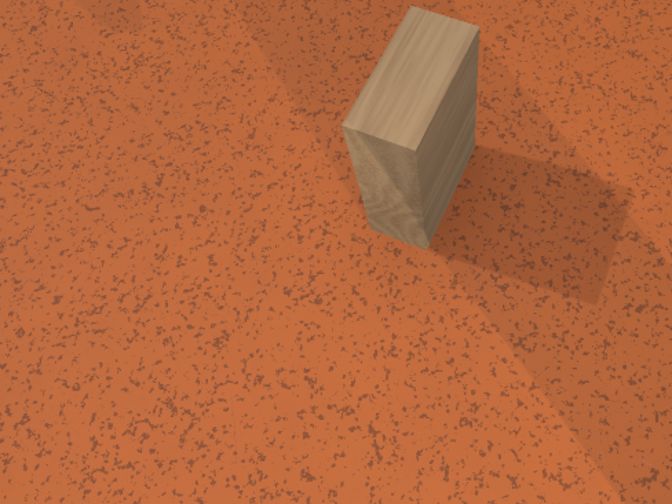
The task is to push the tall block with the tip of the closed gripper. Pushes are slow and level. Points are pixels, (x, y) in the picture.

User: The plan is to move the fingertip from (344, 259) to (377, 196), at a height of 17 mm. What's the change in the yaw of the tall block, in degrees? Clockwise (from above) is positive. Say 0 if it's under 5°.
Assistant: 9
